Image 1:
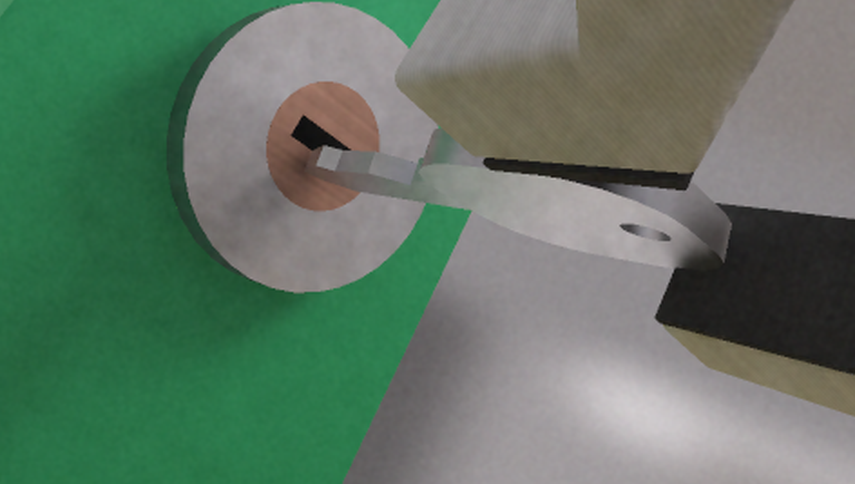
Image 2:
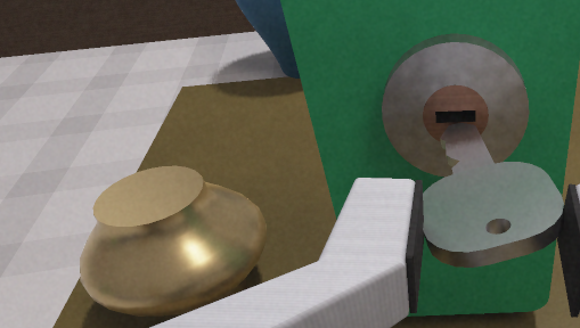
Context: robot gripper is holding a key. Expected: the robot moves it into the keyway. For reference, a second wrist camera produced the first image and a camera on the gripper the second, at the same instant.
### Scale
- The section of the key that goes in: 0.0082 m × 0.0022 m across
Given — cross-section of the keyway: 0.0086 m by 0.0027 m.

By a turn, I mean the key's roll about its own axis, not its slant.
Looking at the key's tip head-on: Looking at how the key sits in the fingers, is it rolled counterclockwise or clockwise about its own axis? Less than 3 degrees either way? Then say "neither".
Clockwise
